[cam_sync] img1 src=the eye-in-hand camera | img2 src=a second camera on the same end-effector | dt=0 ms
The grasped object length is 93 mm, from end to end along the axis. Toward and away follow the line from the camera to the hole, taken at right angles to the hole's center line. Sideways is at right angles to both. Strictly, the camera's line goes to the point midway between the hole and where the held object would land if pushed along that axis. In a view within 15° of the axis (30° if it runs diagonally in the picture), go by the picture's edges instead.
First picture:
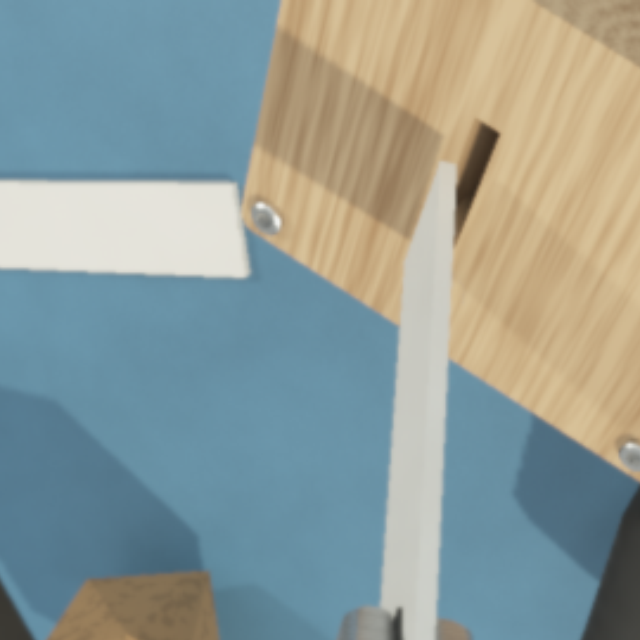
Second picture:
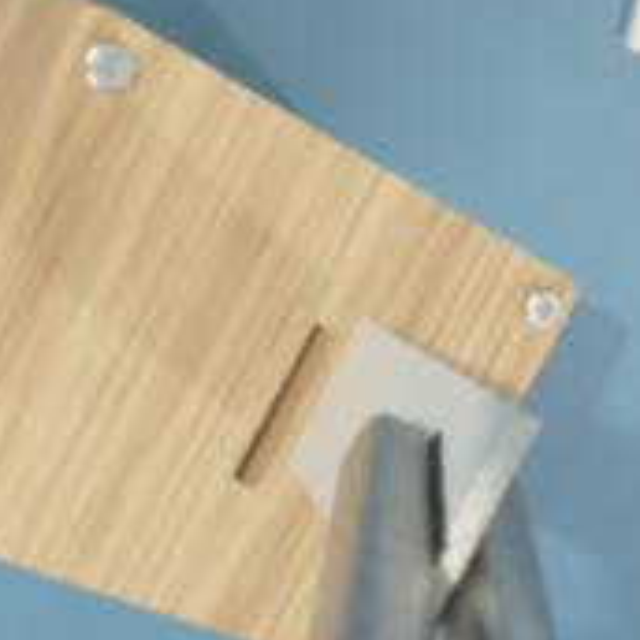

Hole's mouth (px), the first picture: (464, 186)
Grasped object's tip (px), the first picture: (429, 214)
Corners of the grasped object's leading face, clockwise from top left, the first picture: (440, 159), (456, 163), (419, 263), (404, 260)
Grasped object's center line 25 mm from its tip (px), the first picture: (422, 341)
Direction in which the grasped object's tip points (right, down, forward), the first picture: [0.06, -0.88, 0.47]
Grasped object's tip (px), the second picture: (332, 391)
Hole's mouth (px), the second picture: (285, 406)
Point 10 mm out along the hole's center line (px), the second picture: (325, 433)
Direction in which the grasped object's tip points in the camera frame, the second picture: [-0.24, -0.14, 0.96]
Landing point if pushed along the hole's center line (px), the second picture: (316, 380)
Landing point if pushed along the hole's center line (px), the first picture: (441, 201)
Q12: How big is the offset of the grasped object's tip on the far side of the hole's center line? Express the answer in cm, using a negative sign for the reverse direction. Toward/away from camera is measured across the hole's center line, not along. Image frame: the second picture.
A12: 0.2
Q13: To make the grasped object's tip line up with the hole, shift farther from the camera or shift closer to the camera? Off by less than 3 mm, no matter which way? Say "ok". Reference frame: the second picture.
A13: ok
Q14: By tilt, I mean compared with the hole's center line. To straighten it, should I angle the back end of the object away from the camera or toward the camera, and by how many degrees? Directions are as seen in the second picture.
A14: Away from the camera, 28 degrees
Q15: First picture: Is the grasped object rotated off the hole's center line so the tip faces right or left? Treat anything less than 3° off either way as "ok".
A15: Left
